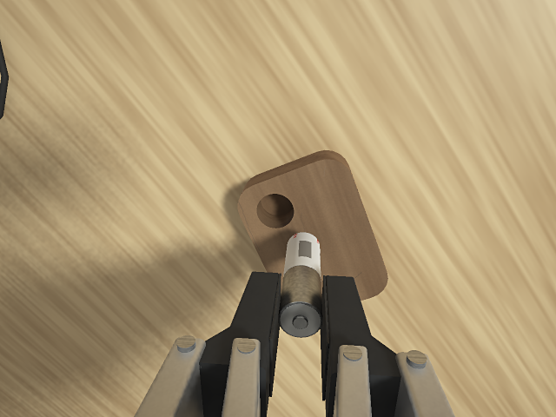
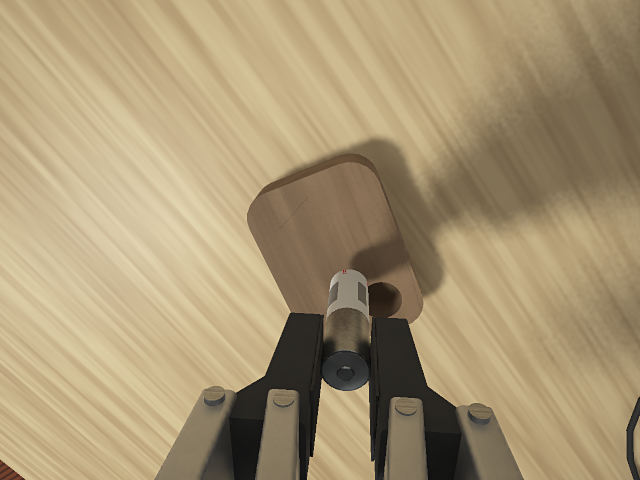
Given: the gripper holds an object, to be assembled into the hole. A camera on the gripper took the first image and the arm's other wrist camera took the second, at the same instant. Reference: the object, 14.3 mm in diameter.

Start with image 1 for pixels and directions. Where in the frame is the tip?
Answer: (303, 246)
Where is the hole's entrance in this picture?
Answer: (275, 211)
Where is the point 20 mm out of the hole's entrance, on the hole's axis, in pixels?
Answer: (270, 230)
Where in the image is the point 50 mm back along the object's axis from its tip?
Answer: (300, 320)
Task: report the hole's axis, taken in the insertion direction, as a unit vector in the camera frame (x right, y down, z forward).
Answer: [0.08, -0.38, 0.92]
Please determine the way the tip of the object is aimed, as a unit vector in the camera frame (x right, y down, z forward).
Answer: [0.08, -0.38, 0.92]
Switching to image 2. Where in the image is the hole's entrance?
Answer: (381, 300)
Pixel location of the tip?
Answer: (349, 285)
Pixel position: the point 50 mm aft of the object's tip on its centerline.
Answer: (345, 371)
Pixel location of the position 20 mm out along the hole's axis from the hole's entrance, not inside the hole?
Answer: (383, 328)
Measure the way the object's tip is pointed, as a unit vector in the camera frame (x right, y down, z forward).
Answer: [0.08, -0.38, 0.92]
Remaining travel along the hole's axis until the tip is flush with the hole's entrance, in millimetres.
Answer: 10 mm
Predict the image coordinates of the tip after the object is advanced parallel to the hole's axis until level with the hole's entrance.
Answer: (349, 273)
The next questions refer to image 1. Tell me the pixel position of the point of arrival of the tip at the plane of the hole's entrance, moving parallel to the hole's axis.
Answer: (303, 235)
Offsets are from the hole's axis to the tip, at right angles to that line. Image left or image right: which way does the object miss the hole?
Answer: Image right
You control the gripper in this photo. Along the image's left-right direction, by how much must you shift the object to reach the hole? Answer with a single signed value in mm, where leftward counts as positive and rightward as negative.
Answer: +14 mm
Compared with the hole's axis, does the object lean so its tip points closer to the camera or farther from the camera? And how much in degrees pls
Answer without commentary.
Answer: 0.0°
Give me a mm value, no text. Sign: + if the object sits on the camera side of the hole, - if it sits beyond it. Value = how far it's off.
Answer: -11
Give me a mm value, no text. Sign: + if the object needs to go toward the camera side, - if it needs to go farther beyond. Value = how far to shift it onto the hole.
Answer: 11
